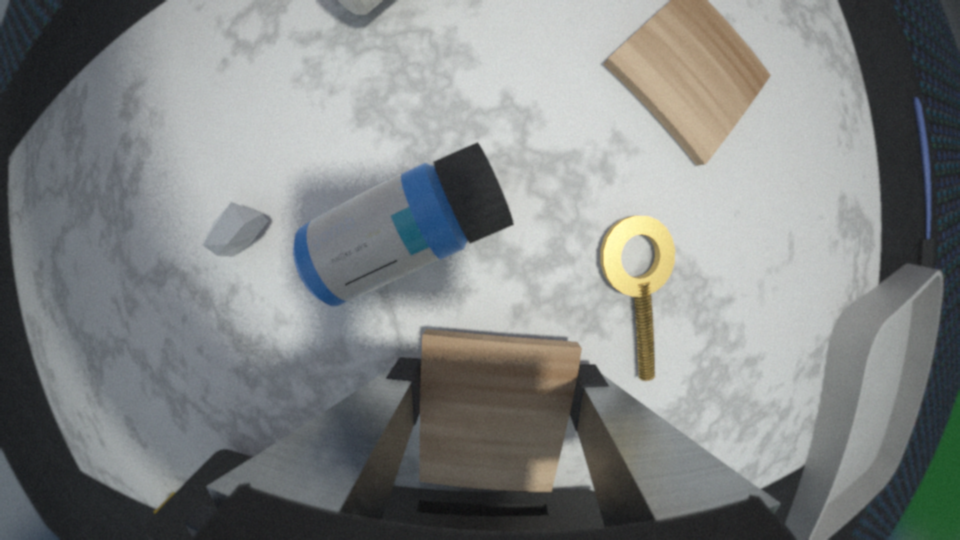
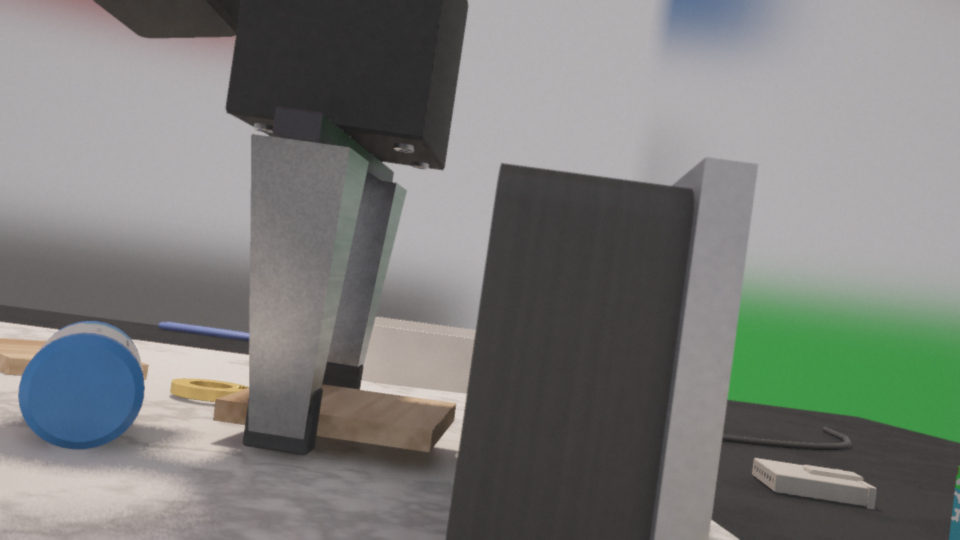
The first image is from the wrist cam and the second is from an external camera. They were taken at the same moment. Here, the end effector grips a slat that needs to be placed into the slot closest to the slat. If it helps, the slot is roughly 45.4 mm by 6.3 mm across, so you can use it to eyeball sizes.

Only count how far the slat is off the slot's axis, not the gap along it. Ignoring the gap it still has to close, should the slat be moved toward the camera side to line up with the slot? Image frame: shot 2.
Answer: Yes
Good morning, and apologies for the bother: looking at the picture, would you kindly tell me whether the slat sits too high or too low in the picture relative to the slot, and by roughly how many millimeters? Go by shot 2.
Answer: Too low, by 2.9 mm
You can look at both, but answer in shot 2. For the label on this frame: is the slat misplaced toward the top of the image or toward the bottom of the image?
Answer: Bottom
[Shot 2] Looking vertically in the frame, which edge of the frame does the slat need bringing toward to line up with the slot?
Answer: The top edge
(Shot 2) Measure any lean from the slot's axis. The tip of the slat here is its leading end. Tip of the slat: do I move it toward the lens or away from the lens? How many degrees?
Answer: Away from the lens, 3°
